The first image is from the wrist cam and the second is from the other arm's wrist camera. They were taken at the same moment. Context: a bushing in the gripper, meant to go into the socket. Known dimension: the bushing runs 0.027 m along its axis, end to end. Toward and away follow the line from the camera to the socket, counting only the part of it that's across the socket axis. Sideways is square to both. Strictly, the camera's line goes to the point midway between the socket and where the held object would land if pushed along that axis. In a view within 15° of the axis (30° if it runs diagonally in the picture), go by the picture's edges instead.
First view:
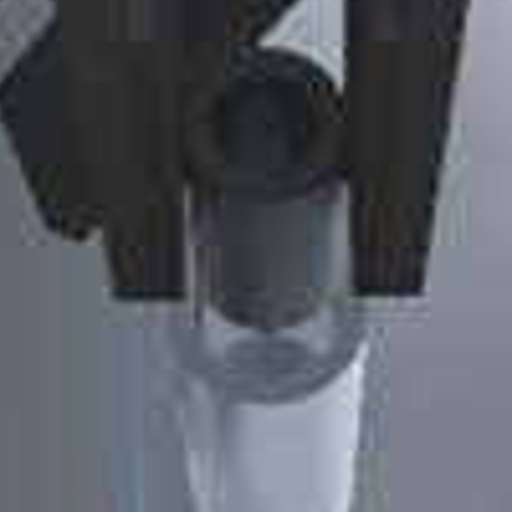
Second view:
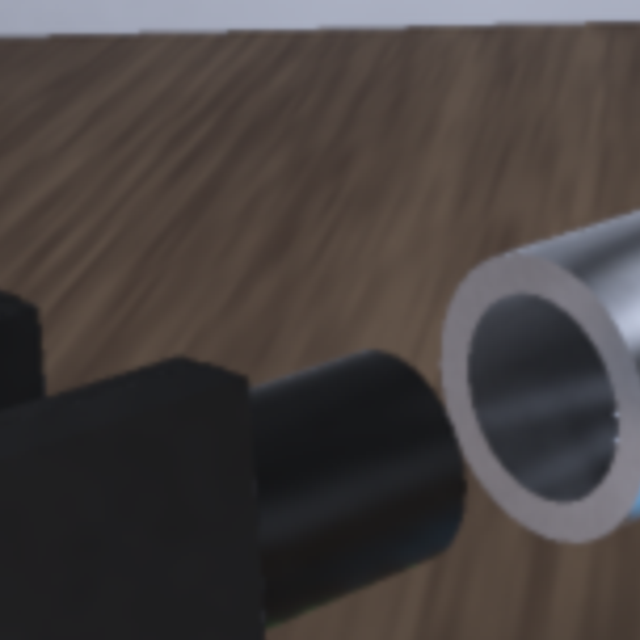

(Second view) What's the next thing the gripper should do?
It's lined up and straight, so slide it straight in.

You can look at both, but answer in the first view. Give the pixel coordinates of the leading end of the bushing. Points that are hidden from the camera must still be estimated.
[268, 262]

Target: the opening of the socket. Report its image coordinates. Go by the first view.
[267, 309]

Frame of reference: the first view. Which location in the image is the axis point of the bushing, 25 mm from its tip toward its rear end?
[265, 135]

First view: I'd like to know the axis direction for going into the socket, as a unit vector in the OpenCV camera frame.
[-0.01, 0.29, 0.96]

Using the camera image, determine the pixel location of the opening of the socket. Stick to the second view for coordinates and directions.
[540, 398]

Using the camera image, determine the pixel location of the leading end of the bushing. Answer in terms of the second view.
[392, 455]

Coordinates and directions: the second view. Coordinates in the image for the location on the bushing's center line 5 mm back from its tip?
[320, 483]

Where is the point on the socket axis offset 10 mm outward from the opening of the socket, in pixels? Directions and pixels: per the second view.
[409, 447]

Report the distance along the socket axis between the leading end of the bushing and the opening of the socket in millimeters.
11.4 mm

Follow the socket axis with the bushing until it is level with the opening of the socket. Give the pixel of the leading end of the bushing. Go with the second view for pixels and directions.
[542, 398]

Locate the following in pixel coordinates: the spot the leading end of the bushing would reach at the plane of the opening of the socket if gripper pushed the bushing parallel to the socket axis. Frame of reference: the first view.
[269, 309]
